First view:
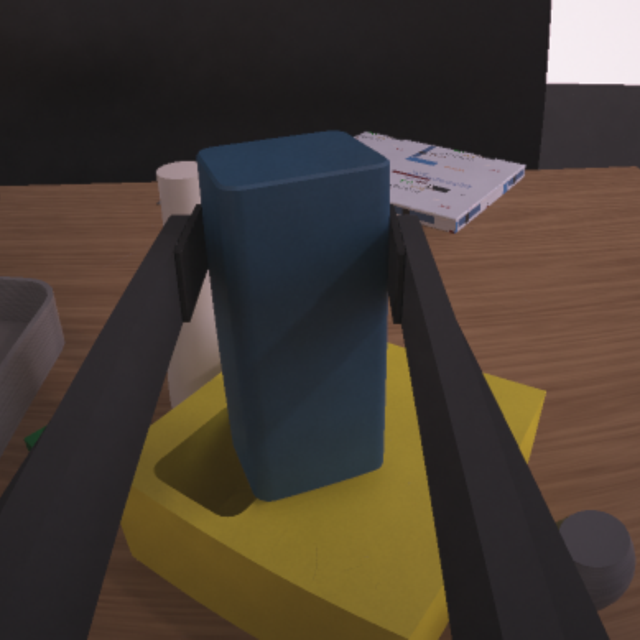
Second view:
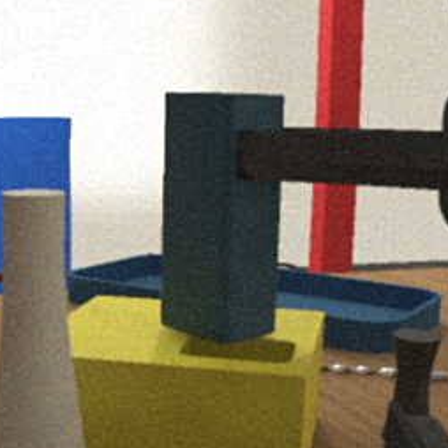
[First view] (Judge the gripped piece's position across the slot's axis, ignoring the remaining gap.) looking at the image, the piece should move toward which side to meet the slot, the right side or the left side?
the left side
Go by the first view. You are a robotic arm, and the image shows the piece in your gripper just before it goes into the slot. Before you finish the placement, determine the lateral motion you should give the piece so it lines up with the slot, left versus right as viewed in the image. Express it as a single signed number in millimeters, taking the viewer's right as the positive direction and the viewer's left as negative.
-18 mm
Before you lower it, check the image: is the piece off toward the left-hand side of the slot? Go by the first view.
No
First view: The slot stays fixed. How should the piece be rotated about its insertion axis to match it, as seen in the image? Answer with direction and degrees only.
counterclockwise 35 degrees
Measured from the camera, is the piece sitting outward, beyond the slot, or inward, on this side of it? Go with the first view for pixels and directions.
Inward
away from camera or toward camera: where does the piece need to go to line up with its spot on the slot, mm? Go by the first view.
away from camera, 2 mm
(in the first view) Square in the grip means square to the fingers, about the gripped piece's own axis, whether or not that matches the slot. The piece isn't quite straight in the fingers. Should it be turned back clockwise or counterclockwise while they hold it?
It should be turned back clockwise, 22 degrees.
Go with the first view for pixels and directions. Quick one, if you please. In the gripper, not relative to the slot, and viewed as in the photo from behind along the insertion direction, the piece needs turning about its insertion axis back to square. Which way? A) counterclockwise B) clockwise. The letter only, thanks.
B
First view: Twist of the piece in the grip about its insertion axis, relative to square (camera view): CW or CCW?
CCW
